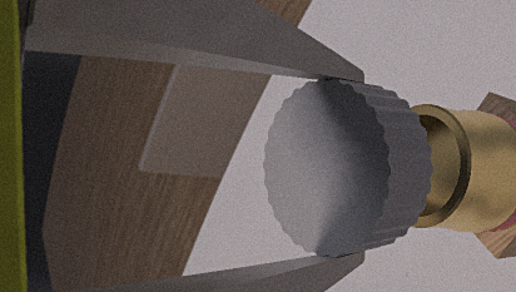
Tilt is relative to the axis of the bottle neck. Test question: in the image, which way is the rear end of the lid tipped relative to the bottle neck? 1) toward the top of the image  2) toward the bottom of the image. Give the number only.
2
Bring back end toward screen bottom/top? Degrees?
Toward screen top, 4.9°
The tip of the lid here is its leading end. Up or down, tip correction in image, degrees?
Down 4.9°
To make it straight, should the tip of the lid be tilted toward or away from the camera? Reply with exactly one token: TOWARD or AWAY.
TOWARD
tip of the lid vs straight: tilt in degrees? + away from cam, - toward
+6.3°
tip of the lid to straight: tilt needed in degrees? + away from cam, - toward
-6.3°
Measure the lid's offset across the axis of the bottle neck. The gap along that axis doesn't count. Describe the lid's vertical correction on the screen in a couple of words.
Move it up
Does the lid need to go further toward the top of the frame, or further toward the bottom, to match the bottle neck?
Further toward the top
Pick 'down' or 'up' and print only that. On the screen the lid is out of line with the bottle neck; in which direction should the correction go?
up
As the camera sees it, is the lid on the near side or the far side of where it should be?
the near side
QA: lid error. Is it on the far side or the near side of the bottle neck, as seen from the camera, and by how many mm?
Near side, 3.9 mm
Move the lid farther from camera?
Yes
